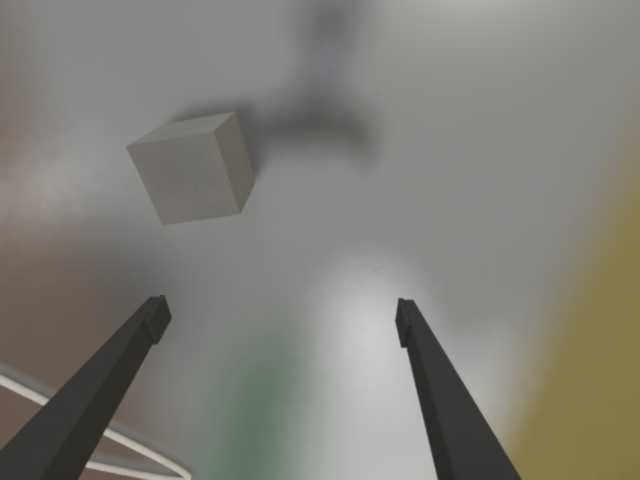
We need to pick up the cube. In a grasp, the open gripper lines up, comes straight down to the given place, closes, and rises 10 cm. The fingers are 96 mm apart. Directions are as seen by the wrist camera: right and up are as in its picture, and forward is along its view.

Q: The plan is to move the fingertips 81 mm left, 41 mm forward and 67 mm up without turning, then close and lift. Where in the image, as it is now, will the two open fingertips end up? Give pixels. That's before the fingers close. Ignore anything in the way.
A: (52, 169) and (227, 169)

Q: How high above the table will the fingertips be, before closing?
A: 26 mm

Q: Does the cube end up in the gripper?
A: No.

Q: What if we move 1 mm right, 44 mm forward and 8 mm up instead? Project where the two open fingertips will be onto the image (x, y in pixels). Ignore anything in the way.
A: (206, 276) and (380, 278)

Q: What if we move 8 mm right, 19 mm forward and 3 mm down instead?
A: (202, 304) and (404, 307)

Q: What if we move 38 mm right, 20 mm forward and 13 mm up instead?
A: (265, 271) and (467, 273)

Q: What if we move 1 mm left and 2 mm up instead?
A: (166, 300) and (394, 303)
